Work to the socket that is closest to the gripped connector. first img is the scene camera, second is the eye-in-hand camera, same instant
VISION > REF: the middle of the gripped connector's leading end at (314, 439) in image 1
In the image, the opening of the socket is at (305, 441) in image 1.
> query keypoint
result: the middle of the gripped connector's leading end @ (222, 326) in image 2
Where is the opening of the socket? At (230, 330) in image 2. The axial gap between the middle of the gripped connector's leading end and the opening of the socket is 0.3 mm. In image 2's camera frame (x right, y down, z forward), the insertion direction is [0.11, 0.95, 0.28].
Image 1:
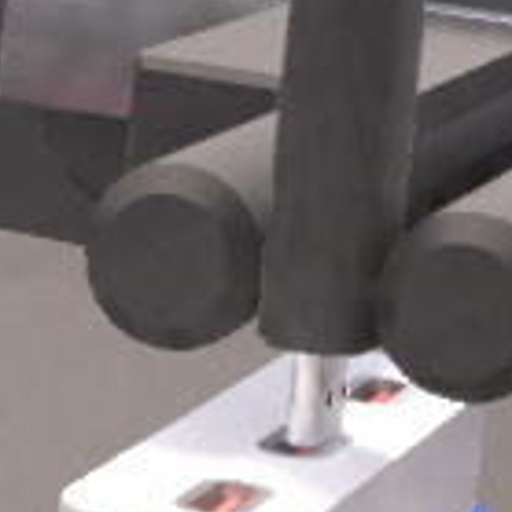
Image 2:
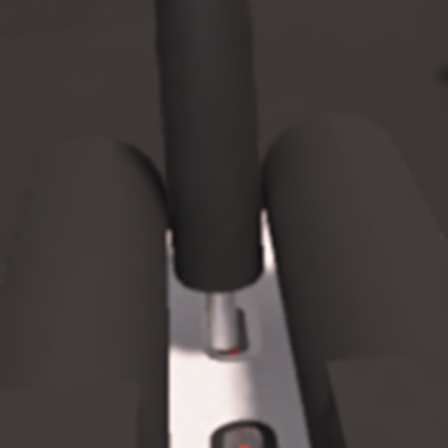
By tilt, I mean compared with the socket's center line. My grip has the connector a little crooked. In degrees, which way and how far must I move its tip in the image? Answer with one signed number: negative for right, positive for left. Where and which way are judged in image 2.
-2°

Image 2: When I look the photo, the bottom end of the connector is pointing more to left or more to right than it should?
left
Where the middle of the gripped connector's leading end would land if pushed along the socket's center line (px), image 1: (313, 444)
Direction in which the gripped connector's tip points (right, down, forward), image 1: [-0.09, 0.99, 0.13]
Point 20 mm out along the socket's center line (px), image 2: (209, 122)
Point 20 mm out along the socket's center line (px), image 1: (339, 164)
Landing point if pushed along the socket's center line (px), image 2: (222, 329)
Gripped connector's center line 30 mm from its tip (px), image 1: (356, 16)
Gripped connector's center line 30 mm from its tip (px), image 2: (202, 8)

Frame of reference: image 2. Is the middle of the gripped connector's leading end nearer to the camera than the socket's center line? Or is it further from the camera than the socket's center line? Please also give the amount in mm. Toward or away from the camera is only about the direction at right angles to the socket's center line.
0 mm

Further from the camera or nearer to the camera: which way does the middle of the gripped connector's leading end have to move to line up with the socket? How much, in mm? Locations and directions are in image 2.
0 mm

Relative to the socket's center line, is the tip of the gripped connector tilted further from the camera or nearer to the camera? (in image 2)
Further

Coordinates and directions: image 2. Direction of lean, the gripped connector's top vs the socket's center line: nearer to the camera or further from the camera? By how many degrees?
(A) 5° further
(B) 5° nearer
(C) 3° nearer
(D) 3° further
C

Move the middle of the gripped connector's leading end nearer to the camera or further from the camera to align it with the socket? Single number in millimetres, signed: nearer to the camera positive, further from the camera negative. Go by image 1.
0

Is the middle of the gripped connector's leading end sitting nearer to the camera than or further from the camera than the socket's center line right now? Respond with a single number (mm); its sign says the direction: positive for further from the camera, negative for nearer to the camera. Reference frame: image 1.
0
